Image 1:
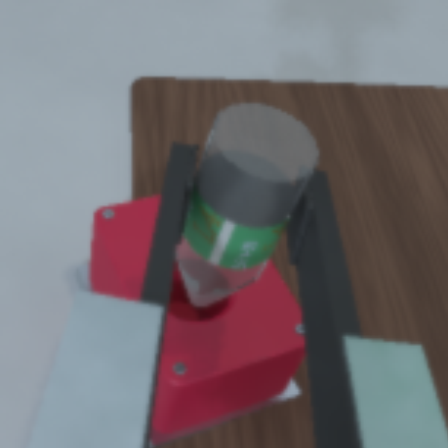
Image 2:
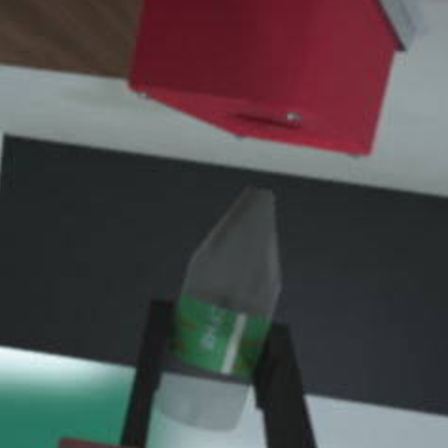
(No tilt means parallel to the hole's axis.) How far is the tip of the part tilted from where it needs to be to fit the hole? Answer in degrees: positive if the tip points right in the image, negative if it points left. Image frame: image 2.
+4°

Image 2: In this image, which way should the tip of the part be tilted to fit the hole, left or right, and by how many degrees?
Left, 4 degrees

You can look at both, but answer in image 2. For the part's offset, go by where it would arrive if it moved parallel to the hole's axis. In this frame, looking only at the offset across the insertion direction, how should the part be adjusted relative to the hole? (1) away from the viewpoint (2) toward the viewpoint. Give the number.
1

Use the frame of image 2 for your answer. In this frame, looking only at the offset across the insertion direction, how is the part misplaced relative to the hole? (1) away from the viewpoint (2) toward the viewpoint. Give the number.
2

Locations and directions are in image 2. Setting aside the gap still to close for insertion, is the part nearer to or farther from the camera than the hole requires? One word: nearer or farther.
nearer

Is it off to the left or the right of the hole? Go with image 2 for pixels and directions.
right
